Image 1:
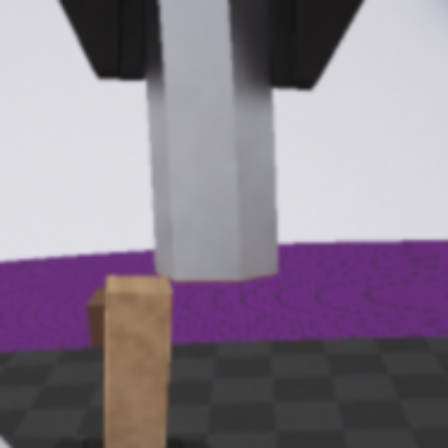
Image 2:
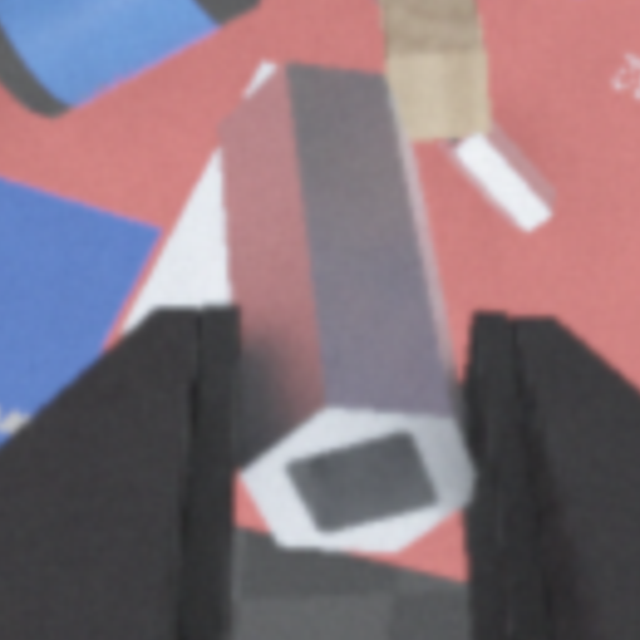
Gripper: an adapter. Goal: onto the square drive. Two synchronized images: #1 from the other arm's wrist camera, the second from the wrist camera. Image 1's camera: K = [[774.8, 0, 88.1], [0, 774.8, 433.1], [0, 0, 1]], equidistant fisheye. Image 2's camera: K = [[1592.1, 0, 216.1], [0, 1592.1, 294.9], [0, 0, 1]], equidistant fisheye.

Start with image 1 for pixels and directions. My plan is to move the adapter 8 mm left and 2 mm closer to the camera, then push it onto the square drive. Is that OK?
Not yet. Tilt the adapter's rear end 5° right and 6° closer to the camera, pivoting on its leading end. Turn it 12° clockwise, as seen from its rear end. Then make that move, and guide it straight on.

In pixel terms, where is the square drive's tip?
x=138, y=284

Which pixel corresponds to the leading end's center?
x=216, y=274

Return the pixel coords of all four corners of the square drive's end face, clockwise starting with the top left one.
x=106, y=275, x=167, y=277, x=173, y=293, x=107, y=292

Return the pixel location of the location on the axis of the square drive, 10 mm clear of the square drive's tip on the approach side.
x=141, y=185

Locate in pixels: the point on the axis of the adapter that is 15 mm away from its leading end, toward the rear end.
x=210, y=127

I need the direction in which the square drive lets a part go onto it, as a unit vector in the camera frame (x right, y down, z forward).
[-0.01, 0.90, 0.44]

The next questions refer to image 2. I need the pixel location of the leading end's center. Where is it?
x=315, y=133

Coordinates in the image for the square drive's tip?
x=438, y=96

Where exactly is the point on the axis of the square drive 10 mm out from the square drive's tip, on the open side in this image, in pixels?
x=450, y=187

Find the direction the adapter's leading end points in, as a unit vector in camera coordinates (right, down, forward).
[-0.04, -0.70, 0.71]

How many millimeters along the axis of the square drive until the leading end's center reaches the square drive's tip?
1 mm

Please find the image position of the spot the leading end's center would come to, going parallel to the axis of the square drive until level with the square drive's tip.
x=315, y=125

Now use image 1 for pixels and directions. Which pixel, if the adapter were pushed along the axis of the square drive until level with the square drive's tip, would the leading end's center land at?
x=215, y=282

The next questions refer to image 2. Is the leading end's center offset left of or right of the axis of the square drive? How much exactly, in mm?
8 mm left

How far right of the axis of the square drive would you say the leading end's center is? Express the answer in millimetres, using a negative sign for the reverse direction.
-8

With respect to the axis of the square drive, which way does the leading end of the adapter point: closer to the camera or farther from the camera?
closer

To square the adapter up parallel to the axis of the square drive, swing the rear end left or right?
left
